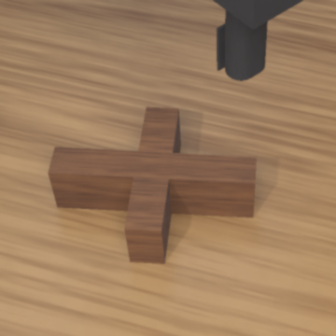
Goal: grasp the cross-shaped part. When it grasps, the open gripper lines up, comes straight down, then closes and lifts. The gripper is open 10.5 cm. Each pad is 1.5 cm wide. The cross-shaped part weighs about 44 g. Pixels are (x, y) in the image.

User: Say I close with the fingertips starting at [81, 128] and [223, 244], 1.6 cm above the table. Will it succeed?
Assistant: Yes
